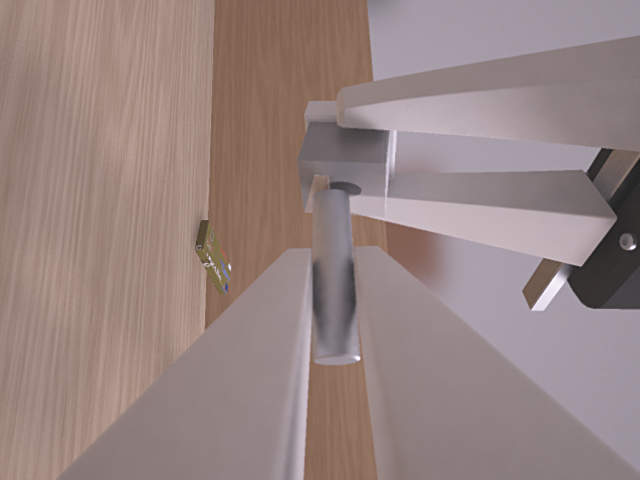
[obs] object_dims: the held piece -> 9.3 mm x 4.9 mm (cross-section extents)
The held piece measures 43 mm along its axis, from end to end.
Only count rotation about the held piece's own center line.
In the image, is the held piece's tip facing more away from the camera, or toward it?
away
